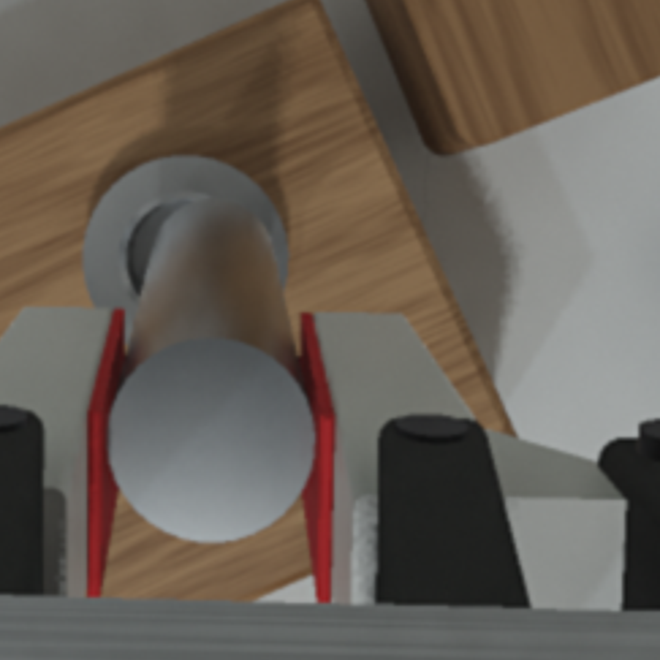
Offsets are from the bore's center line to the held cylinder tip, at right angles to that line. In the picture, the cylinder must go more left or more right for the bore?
More left
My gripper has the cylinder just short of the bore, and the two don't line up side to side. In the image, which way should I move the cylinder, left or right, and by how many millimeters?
Left, 3.6 mm
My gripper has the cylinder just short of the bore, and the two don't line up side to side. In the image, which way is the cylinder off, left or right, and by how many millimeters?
Right, 3.6 mm
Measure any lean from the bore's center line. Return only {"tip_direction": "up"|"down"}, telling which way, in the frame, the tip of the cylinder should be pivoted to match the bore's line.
{"tip_direction": "down"}
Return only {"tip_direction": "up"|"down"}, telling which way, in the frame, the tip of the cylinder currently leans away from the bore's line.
{"tip_direction": "up"}
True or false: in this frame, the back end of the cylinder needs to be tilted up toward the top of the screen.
True
